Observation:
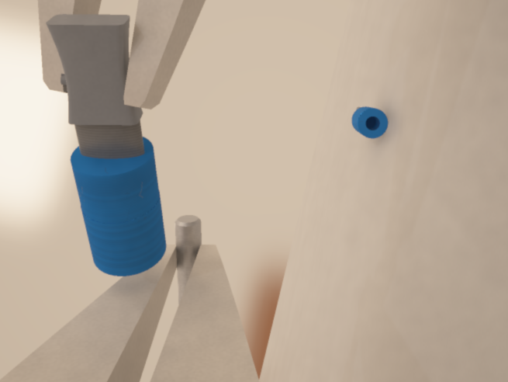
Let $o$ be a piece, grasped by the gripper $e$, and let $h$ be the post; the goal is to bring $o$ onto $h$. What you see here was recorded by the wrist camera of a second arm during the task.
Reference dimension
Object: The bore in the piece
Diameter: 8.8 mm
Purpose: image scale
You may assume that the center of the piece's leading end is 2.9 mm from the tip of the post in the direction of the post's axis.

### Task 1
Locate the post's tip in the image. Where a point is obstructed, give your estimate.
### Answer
(187, 218)

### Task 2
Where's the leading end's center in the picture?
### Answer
(130, 250)

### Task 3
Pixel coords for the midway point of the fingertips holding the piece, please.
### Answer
(100, 99)

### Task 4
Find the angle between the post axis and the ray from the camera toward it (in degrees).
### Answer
68.1°

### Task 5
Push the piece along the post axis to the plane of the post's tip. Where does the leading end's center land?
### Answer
(130, 260)

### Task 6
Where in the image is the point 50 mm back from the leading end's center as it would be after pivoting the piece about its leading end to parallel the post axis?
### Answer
(116, 57)

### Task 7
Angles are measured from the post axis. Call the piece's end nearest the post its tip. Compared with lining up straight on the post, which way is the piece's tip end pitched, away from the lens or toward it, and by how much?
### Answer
Away from the lens, 17.5°

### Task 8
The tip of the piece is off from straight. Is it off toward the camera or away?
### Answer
away

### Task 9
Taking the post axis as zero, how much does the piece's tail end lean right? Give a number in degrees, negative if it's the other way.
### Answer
-3.4

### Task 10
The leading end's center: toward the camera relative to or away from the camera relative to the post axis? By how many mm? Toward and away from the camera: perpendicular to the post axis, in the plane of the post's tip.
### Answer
toward, 26.1 mm

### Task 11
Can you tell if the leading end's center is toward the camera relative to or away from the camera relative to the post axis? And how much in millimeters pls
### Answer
toward, 26.1 mm
